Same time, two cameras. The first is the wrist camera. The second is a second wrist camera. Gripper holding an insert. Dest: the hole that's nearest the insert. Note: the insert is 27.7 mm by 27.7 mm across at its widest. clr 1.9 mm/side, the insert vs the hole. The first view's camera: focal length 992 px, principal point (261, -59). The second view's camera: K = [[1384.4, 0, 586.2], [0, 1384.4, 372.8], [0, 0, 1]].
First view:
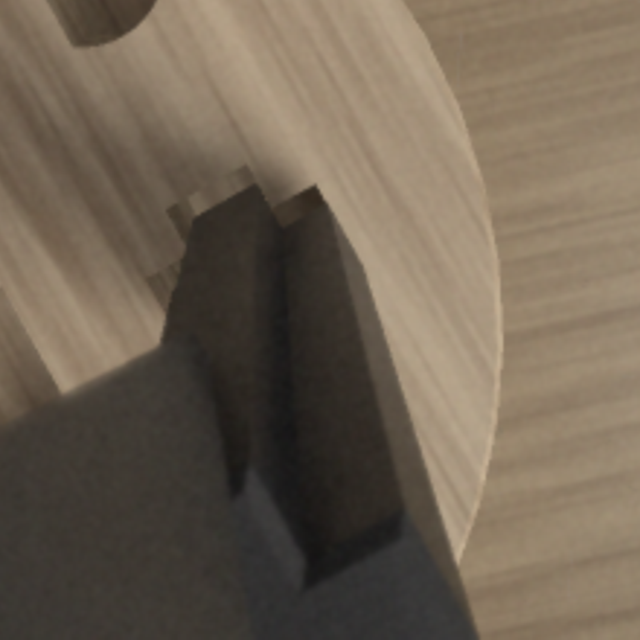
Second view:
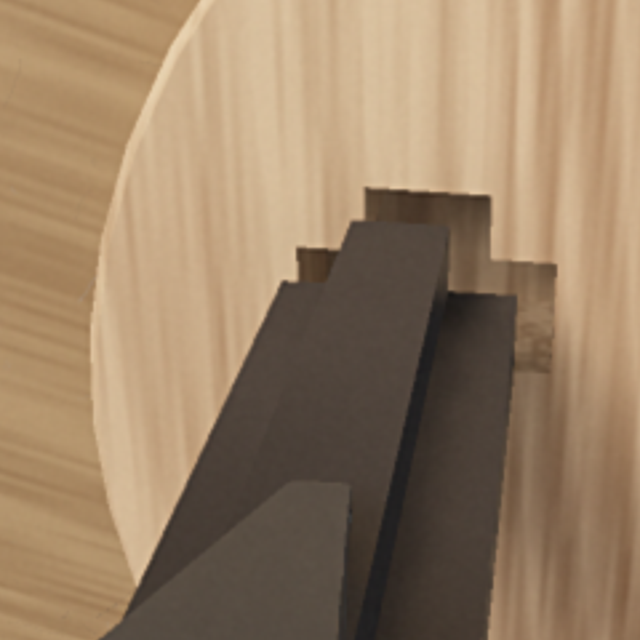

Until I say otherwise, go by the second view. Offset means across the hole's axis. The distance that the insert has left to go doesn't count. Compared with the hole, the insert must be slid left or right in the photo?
Right
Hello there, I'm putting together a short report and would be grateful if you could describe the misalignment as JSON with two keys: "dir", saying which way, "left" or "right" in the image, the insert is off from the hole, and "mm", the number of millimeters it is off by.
{"dir": "left", "mm": 3}
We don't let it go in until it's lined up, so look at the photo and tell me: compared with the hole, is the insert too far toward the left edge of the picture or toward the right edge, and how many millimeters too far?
Toward the left edge, 3 mm
